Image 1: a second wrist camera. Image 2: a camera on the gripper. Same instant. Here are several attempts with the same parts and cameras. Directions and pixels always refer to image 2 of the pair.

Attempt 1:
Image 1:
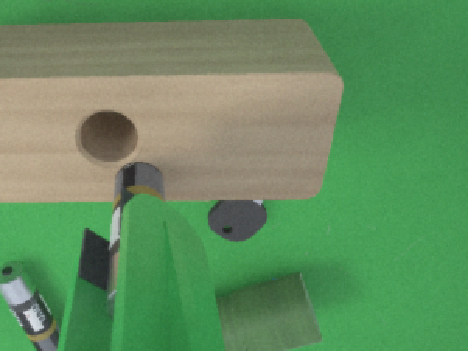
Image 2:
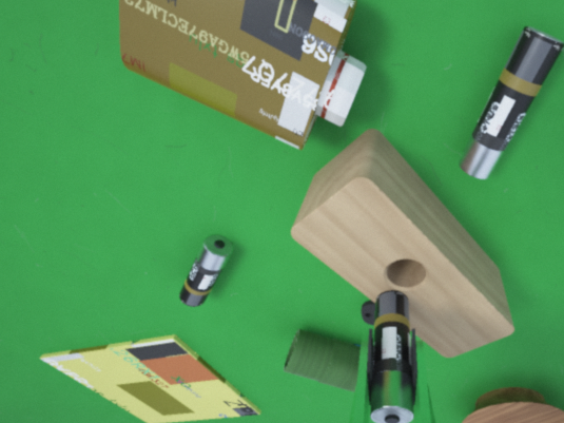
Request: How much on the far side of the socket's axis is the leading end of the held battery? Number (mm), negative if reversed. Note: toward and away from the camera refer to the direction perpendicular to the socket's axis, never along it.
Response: 15.2
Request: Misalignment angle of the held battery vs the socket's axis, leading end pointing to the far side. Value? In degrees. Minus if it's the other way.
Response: 0
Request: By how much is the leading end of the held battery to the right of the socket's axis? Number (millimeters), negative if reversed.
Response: -5.4

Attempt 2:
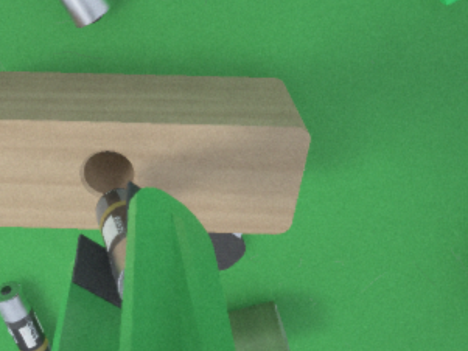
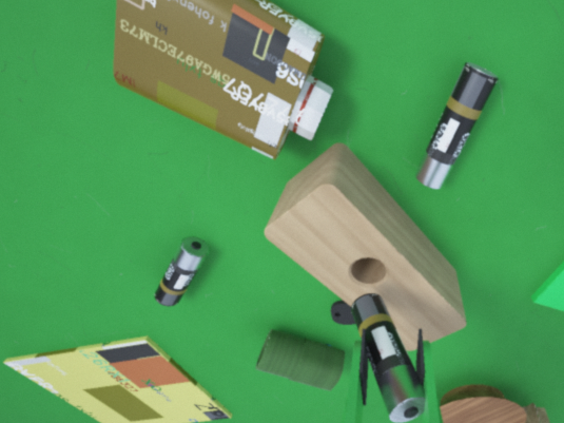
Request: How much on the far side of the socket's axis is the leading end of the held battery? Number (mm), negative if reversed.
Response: 5.3
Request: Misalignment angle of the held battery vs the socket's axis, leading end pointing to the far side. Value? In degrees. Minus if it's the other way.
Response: 3
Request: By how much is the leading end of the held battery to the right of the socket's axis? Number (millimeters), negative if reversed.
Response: 0.4
